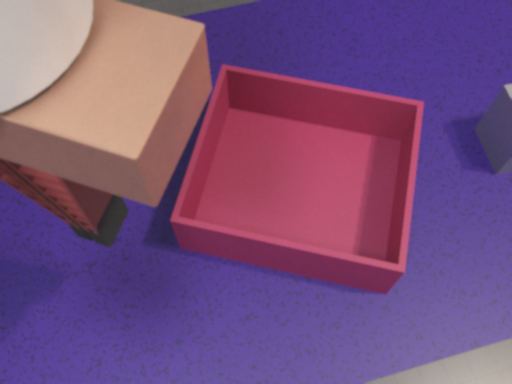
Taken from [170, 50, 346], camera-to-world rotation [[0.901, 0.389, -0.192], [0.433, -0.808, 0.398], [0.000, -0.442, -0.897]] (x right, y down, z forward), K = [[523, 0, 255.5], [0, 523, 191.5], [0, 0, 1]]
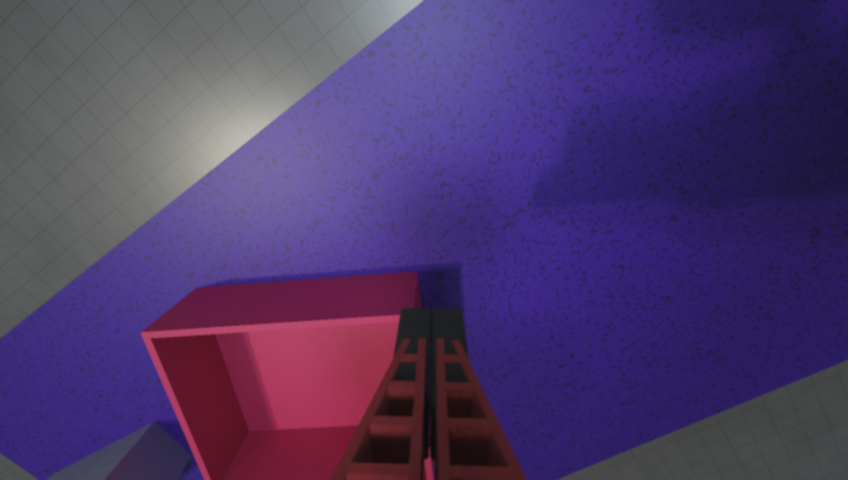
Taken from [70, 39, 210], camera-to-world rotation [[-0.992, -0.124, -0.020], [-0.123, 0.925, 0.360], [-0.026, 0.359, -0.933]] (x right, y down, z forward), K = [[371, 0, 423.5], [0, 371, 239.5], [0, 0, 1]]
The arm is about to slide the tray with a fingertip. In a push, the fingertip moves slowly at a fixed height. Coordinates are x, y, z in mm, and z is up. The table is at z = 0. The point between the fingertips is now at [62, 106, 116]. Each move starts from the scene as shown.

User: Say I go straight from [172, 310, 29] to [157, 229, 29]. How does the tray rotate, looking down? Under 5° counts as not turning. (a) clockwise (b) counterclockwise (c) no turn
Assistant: a

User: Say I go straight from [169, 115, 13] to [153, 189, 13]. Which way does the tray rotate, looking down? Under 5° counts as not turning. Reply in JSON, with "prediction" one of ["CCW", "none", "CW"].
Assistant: {"prediction": "CCW"}

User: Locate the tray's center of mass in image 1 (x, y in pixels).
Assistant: [300, 180]

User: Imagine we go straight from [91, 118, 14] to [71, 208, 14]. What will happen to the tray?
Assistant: It slides, and turns clockwise by about 35° (seen from above).

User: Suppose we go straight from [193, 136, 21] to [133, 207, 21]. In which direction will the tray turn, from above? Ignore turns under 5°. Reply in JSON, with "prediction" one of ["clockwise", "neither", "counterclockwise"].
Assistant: {"prediction": "neither"}

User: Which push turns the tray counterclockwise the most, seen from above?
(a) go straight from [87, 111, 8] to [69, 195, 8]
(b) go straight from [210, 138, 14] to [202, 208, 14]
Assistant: (b)

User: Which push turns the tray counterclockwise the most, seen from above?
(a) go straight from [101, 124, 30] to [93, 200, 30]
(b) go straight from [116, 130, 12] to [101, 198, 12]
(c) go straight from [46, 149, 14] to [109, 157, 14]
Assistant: (c)

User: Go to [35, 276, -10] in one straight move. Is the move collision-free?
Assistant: No.

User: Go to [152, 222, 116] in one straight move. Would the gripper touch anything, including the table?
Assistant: No

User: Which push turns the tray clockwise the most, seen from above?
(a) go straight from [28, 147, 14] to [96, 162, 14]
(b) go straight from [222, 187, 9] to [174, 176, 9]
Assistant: (b)
